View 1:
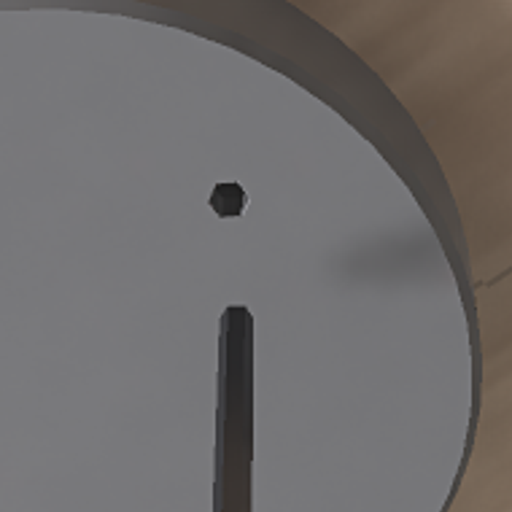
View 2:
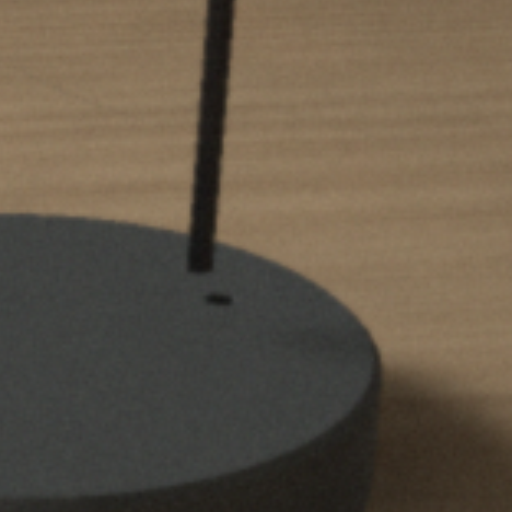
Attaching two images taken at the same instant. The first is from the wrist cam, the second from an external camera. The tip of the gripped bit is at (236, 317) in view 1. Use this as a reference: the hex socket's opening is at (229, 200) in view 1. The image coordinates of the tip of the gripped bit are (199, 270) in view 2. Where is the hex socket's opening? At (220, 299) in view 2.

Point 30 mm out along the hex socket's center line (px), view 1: (219, 363)
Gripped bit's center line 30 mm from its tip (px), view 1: (232, 488)
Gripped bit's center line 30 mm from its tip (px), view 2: (220, 15)
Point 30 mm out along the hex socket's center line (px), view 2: (235, 57)
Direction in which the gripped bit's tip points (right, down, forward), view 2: [-0.03, 0.91, 0.41]
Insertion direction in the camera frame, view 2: [0.00, 0.91, 0.42]
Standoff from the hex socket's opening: 6.9 mm
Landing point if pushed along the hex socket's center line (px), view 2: (196, 325)
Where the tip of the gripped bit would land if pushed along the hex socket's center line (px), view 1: (238, 282)

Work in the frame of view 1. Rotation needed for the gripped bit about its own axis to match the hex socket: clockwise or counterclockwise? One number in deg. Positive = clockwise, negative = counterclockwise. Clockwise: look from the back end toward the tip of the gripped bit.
-6

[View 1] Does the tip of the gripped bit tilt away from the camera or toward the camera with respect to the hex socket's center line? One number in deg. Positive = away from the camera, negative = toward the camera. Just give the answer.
2

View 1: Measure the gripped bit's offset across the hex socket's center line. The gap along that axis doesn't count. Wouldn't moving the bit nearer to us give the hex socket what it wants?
Yes

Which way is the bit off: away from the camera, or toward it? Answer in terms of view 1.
away

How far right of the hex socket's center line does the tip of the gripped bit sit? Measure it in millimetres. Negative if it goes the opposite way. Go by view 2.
-2.7

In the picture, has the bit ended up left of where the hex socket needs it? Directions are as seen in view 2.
Yes
